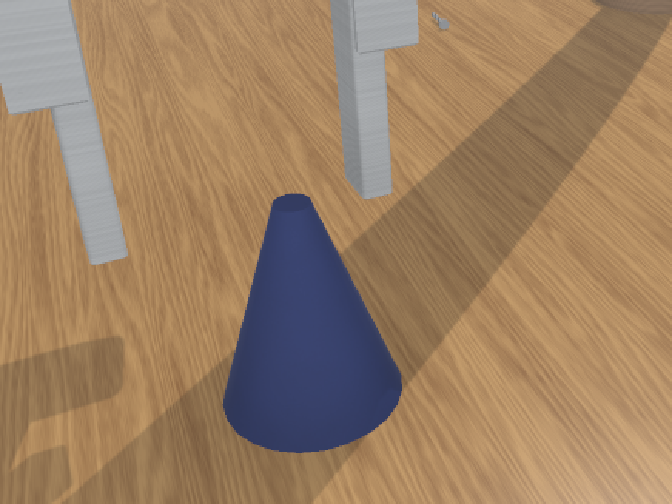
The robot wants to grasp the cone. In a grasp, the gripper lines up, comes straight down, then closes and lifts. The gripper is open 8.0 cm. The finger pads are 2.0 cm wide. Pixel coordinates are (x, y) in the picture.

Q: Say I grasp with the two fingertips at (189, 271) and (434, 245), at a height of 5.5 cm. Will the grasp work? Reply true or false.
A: true
